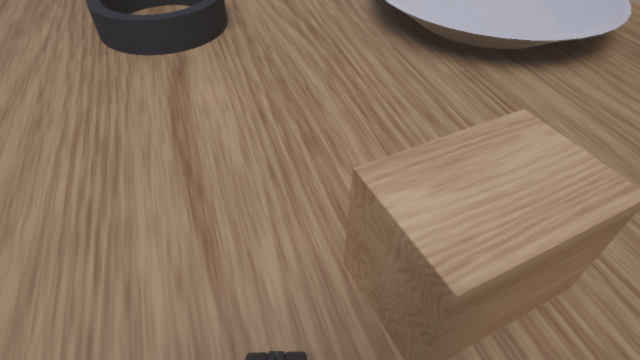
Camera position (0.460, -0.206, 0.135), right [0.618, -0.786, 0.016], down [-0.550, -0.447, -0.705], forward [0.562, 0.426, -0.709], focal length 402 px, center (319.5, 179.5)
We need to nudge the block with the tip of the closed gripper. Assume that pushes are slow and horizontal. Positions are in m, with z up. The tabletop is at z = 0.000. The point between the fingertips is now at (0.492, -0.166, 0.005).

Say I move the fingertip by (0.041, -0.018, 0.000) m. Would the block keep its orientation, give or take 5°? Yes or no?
Yes
